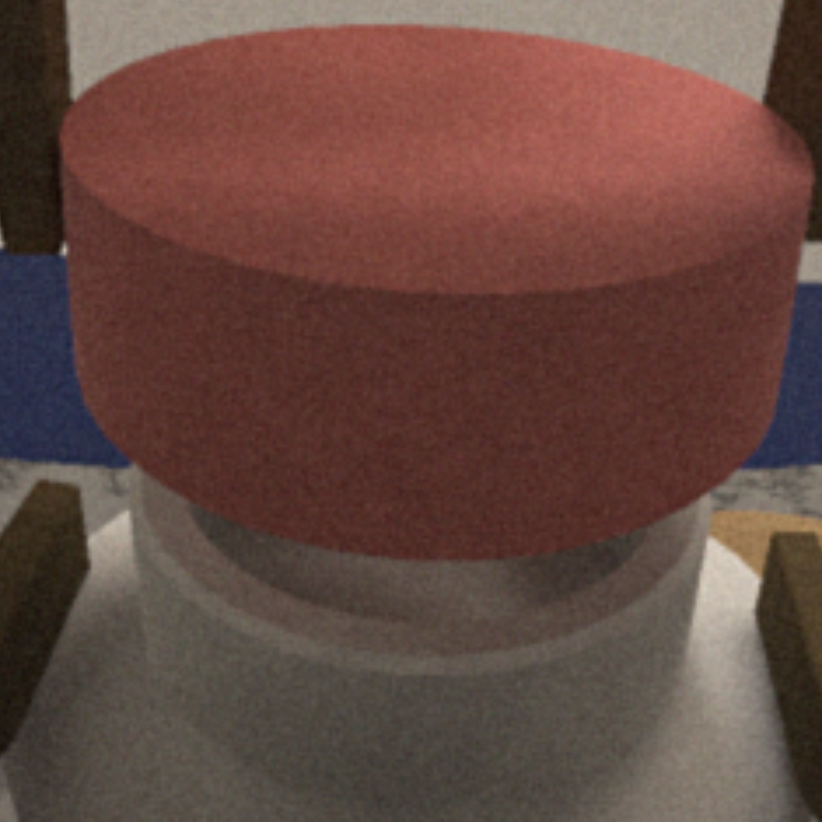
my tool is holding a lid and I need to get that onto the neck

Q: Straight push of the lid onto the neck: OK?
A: Yes. It's lined up and straight, so guide it straight on.

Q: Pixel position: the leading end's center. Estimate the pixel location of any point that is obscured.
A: [428, 343]

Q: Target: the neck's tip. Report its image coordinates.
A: [421, 464]

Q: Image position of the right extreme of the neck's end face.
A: [697, 469]

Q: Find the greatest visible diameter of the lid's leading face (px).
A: 697 px

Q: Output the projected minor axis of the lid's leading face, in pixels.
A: 355 px

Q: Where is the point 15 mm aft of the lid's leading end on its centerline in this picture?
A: [437, 152]

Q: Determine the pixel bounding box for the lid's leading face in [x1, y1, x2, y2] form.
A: [78, 206, 775, 564]

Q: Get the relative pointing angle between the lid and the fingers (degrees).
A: 9.7°

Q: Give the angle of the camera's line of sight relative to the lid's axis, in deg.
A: 60.4°

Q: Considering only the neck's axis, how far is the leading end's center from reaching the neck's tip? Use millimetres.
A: 11 mm

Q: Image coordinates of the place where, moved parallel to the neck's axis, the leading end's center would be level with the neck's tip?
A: [423, 462]

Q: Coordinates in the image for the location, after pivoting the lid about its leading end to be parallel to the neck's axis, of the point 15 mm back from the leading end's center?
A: [436, 152]
